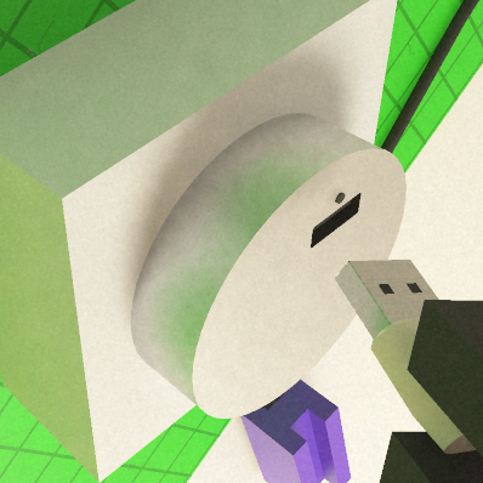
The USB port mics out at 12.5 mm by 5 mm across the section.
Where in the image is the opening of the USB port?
(336, 220)
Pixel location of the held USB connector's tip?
(371, 268)
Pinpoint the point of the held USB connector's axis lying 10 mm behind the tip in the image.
(407, 320)
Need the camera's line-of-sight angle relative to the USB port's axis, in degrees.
67°
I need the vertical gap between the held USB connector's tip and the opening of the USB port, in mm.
12 mm
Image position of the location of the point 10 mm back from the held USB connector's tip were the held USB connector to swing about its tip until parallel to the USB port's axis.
(432, 303)
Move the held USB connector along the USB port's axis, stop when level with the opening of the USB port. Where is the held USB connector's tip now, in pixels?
(307, 230)
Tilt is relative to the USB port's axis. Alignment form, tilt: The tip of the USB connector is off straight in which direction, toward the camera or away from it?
The tip is off straight by 10° away from the camera.
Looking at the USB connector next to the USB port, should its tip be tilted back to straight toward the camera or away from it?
Its tip should be tilted back toward the camera.
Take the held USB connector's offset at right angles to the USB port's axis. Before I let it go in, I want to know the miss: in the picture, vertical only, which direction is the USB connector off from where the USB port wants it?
Down
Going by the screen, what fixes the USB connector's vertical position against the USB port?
Bring it higher
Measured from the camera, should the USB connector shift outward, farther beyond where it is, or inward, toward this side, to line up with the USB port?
Outward
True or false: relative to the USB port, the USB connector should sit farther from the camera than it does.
True
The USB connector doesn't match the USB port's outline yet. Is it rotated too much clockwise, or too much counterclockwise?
It's rotated too much clockwise.
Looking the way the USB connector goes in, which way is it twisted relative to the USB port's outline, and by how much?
Clockwise, 20°
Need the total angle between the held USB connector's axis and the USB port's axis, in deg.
25°
